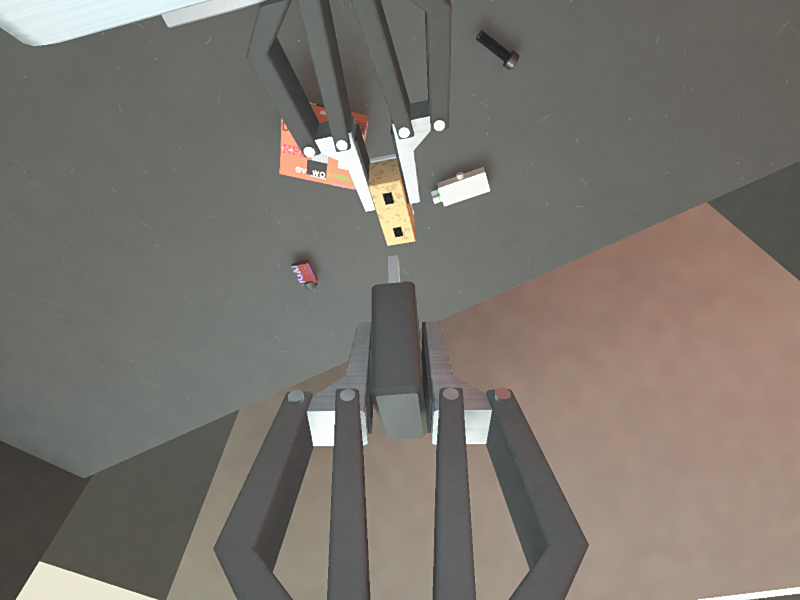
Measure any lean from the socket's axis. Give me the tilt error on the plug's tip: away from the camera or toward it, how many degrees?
Away from the camera, 2°

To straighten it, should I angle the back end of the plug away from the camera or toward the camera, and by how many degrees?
Away from the camera, 2 degrees

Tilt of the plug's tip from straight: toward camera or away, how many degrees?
Away, 2°

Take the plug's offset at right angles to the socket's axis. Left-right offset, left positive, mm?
-1.3 mm

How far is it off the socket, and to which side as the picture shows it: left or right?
1.3 mm to the right

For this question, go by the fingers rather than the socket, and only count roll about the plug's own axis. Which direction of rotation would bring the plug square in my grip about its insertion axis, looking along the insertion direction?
Clockwise

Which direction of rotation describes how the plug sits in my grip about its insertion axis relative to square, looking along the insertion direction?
Counterclockwise

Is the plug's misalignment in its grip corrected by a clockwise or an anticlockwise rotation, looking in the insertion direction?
Clockwise

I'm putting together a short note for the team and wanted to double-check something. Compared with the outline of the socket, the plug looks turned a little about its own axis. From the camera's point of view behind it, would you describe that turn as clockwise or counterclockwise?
Clockwise

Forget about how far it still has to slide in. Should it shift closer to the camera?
No
